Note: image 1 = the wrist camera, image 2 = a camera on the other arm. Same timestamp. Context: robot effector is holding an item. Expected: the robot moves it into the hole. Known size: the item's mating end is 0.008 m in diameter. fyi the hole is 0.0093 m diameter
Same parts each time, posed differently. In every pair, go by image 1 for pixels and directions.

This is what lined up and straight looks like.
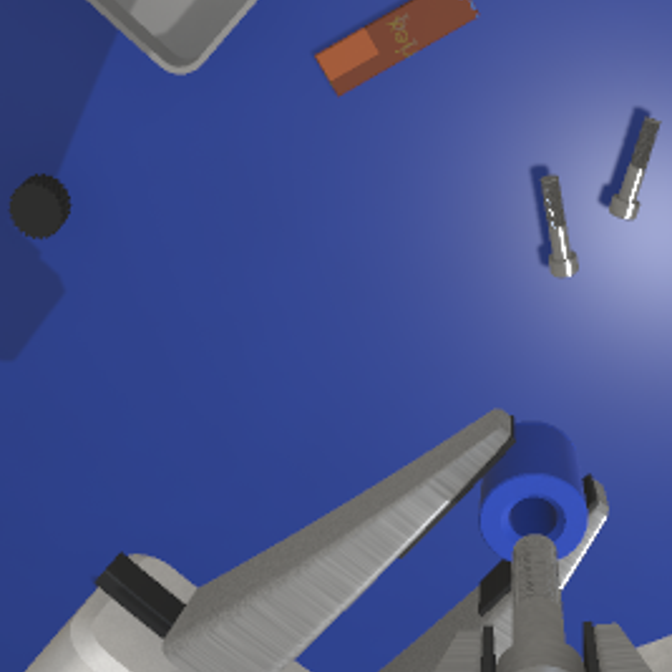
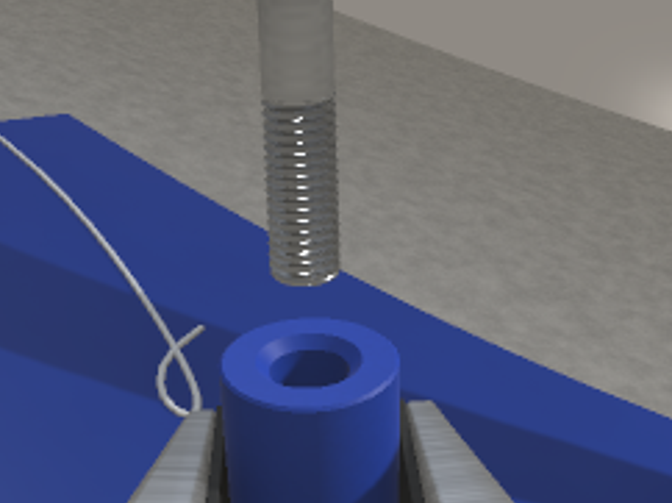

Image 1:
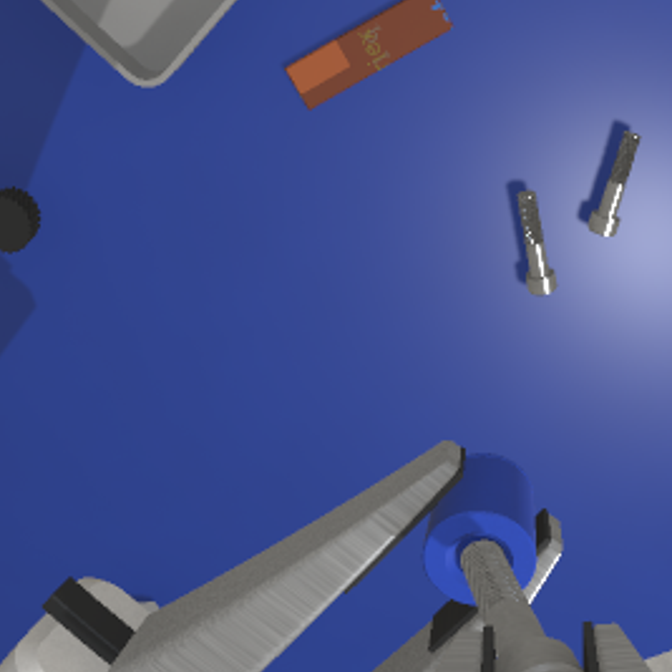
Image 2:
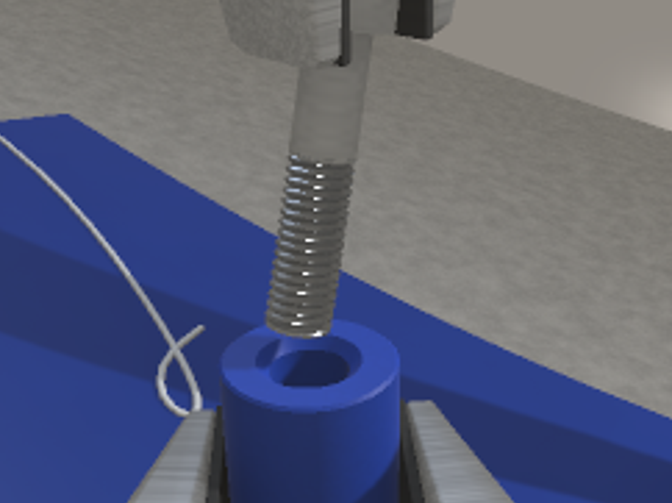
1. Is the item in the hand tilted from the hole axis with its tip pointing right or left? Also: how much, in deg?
left, 13°
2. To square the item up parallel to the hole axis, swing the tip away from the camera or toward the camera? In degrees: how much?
toward, 2°
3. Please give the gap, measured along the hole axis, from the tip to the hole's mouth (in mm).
3.3 mm

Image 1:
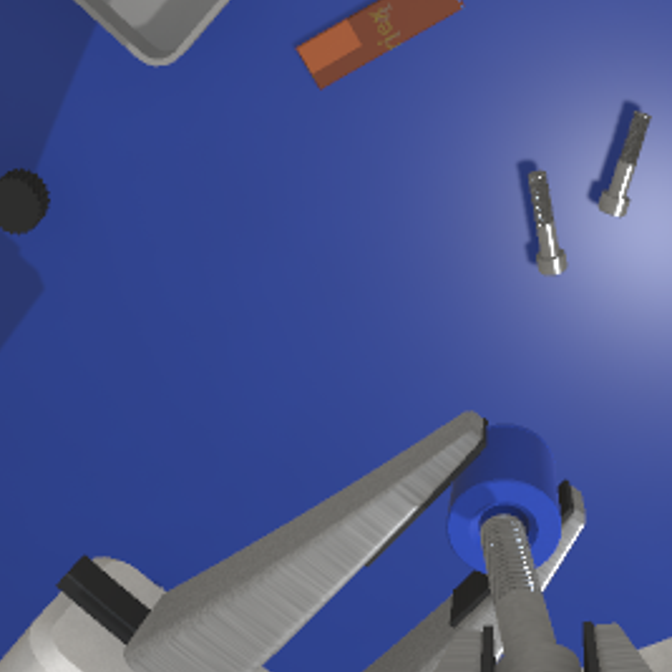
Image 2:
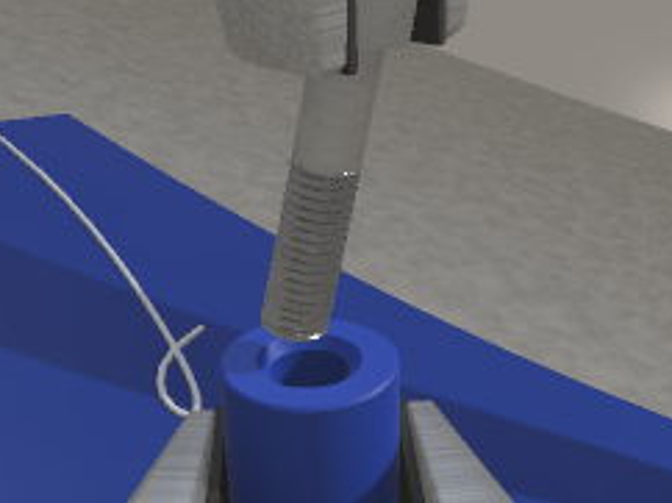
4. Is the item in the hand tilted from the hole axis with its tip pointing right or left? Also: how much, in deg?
left, 9°
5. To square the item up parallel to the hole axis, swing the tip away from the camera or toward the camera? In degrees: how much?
away, 8°
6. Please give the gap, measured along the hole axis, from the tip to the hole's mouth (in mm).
4.1 mm

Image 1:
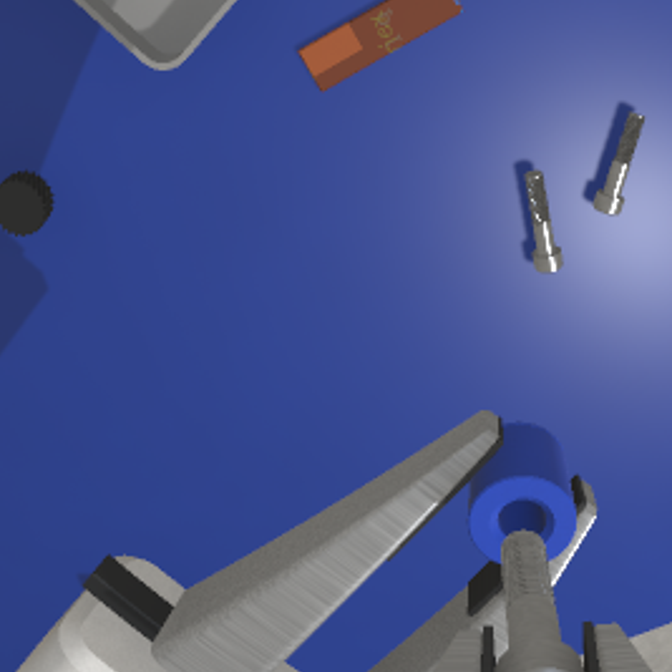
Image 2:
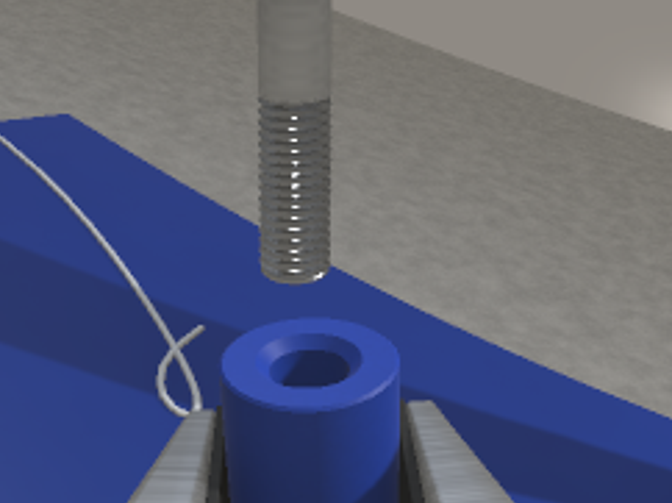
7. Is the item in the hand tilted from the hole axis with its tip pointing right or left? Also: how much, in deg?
left, 2°
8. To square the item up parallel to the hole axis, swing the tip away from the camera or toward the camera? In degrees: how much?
away, 1°
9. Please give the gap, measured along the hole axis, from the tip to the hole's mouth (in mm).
11.8 mm

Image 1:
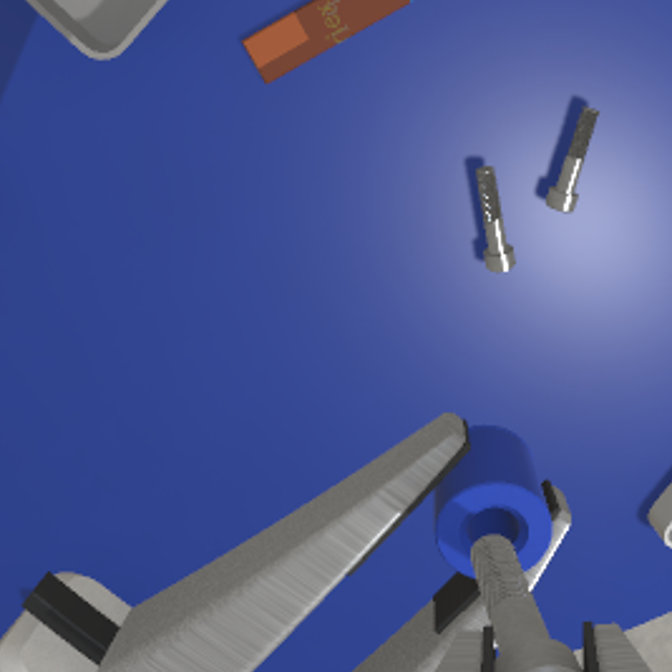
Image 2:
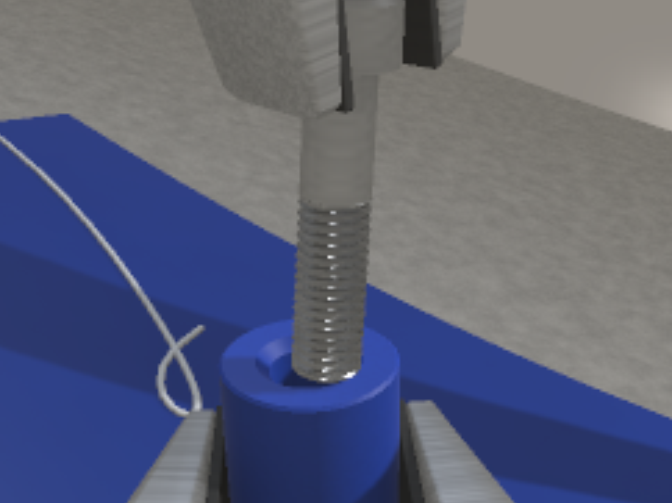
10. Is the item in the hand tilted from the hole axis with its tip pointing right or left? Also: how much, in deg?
left, 5°
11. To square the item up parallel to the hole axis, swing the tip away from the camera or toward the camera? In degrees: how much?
away, 1°
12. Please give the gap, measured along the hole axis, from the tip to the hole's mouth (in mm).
0.8 mm
